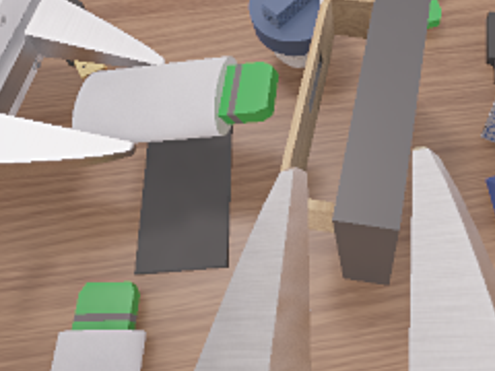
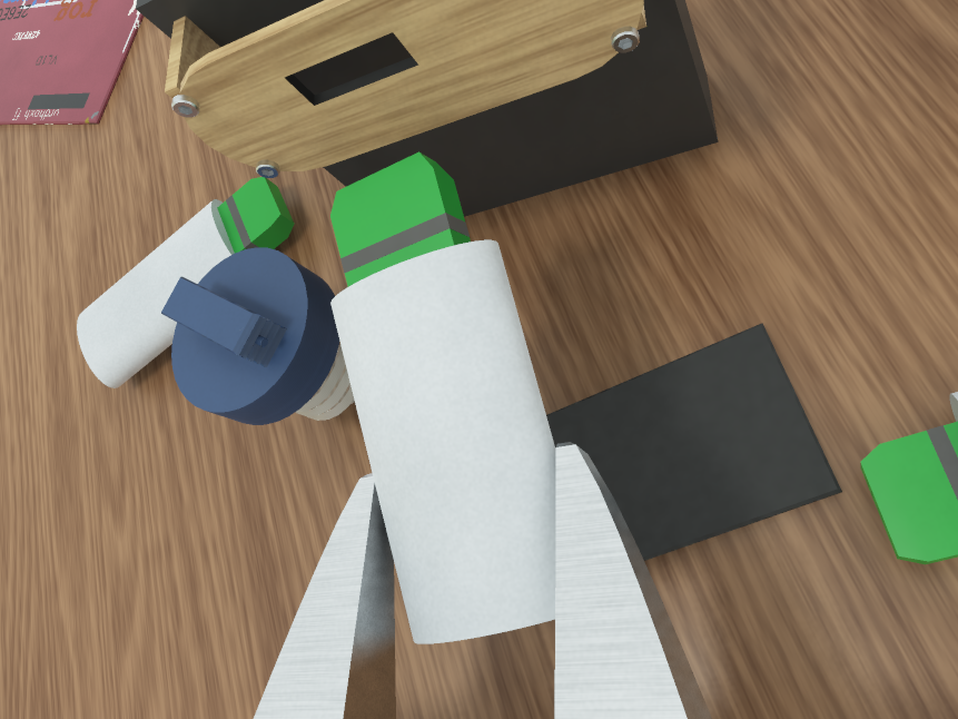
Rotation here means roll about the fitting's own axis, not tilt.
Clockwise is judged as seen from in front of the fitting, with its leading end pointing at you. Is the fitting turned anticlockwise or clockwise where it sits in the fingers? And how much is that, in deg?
Anticlockwise, 1°
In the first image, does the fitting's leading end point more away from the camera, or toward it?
Toward
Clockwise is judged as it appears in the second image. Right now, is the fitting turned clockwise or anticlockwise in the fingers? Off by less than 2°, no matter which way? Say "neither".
neither
